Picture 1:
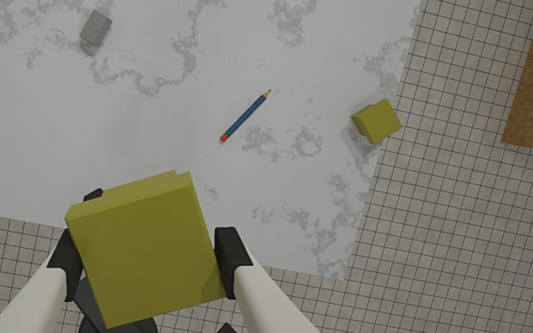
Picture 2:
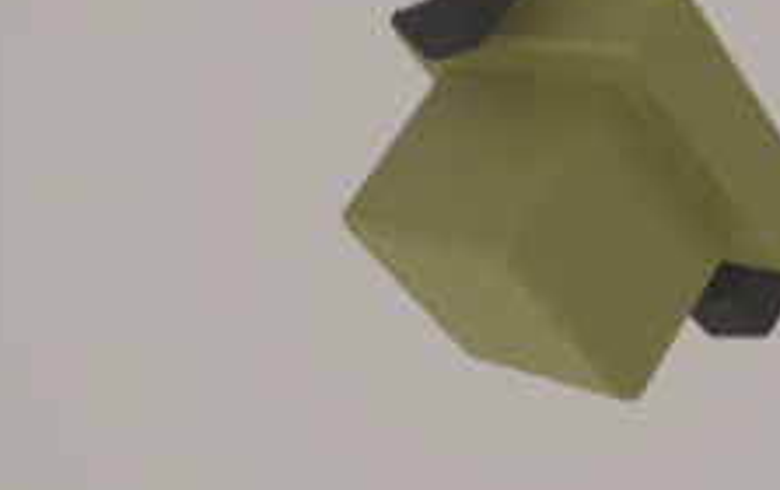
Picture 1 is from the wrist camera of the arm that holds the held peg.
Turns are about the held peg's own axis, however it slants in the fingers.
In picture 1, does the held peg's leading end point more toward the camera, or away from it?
away
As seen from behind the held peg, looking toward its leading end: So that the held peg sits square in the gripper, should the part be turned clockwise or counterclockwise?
clockwise
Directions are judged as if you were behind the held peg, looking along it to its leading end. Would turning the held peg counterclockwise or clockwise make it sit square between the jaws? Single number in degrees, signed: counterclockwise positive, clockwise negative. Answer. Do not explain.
-17
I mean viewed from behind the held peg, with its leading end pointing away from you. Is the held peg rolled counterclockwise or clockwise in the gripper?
counterclockwise
